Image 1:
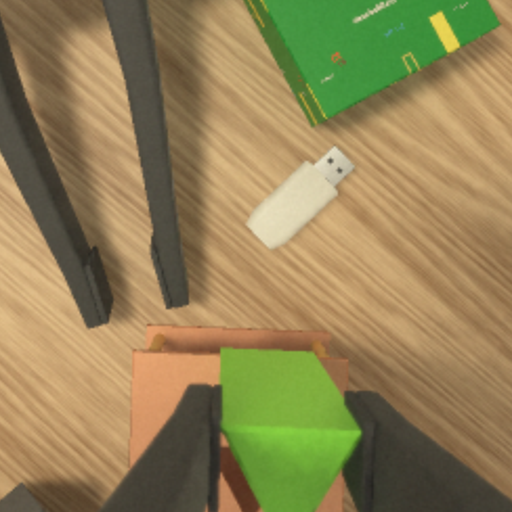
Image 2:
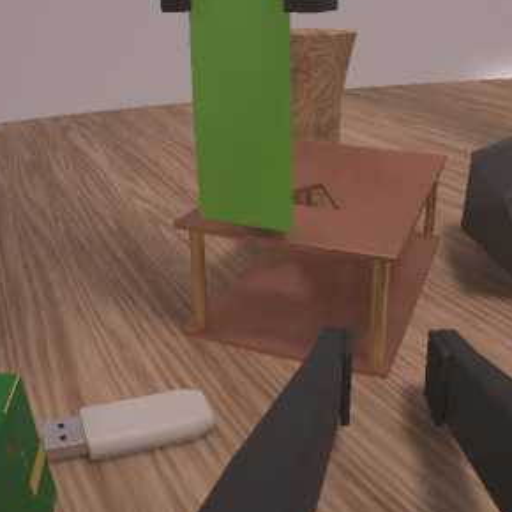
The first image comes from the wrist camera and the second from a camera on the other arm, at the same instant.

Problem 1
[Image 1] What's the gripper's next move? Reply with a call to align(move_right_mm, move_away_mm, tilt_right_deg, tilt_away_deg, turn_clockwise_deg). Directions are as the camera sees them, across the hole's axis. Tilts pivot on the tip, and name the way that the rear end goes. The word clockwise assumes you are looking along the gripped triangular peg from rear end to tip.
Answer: align(-9.3, 34.3, 0, 3, 0)
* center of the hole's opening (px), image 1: [251, 473]
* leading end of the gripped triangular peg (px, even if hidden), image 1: [265, 375]
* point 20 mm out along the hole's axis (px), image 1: [253, 500]
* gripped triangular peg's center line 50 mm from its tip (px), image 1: [277, 420]
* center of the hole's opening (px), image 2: [305, 196]
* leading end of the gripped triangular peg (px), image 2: [257, 215]
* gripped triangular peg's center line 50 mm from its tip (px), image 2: [252, 58]
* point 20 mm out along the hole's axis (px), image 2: [306, 144]
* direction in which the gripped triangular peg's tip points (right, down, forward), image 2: [0.00, 0.95, 0.31]
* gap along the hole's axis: 4.5 mm
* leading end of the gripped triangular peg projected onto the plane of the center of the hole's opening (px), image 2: [257, 228]
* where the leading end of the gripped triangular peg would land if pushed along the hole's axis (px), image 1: [265, 372]
